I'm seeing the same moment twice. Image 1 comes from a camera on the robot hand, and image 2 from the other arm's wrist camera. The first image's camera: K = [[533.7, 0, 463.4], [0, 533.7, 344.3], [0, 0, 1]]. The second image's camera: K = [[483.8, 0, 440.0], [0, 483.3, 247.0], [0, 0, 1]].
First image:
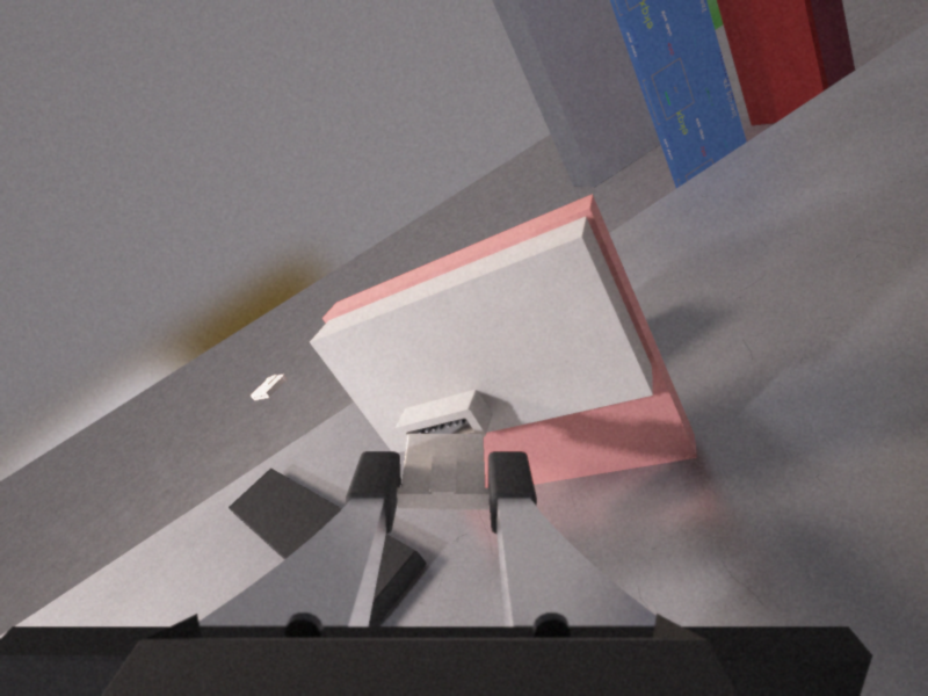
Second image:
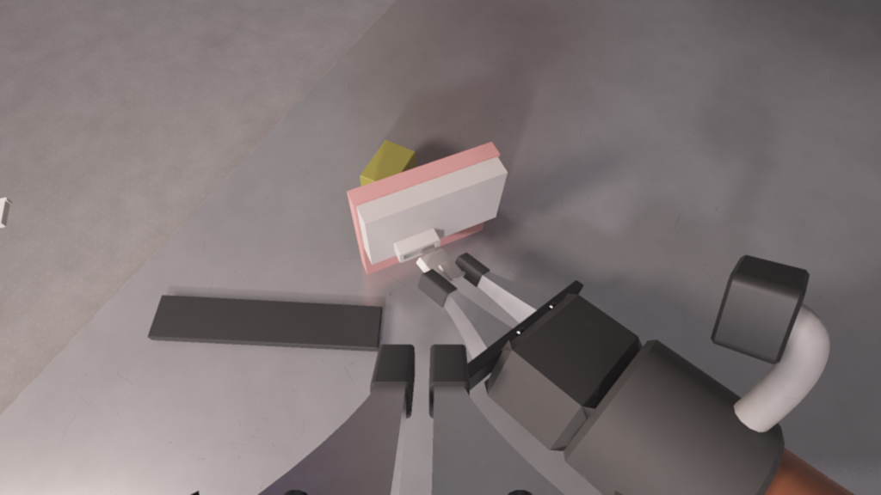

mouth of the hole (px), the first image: (439, 432)
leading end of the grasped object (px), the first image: (445, 440)
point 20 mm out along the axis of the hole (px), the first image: (415, 486)
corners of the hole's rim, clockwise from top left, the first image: (405, 432), (465, 417), (474, 431), (414, 445)
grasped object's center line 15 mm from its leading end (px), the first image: (444, 482)
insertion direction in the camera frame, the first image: [0.26, -0.56, 0.79]
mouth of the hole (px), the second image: (420, 251)
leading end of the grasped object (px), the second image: (429, 255)
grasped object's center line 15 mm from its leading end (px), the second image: (445, 274)
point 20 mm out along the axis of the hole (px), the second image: (434, 279)
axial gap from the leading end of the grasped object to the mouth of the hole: 4 mm
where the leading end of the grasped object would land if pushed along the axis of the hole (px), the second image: (426, 249)
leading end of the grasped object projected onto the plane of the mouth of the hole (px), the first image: (450, 429)
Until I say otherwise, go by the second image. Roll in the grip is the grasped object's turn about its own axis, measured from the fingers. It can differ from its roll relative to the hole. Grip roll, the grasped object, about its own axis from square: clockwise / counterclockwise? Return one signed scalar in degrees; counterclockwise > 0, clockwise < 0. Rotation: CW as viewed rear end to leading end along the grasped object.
0
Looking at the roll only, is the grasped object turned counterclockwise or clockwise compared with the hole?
clockwise
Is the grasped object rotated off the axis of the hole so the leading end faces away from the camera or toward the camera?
toward
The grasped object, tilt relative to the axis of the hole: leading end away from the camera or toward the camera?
toward
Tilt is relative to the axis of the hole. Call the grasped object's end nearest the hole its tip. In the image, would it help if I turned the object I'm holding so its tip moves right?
Yes
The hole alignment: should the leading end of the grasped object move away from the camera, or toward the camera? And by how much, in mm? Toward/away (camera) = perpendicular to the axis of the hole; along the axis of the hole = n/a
toward, 1 mm
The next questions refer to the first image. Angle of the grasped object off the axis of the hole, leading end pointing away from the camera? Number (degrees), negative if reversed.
6
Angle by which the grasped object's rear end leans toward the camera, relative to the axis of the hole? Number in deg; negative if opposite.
6
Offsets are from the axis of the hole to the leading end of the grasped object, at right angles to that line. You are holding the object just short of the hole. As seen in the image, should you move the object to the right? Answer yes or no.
No
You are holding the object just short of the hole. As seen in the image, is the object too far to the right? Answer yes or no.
Yes
